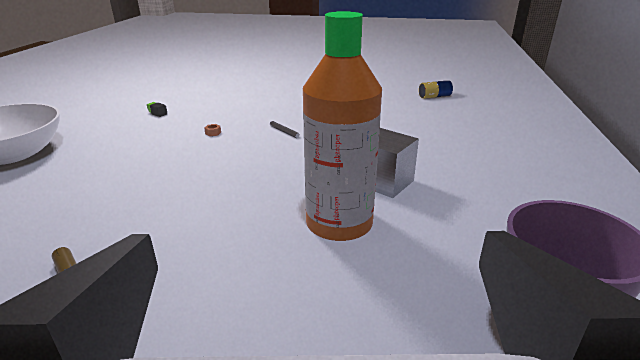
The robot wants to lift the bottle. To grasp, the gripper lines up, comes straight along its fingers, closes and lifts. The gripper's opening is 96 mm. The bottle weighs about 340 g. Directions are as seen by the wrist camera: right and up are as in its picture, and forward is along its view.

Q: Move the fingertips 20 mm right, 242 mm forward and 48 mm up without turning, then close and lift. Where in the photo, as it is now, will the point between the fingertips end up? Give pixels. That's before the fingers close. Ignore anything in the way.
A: [342, 148]

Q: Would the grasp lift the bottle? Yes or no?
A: Yes
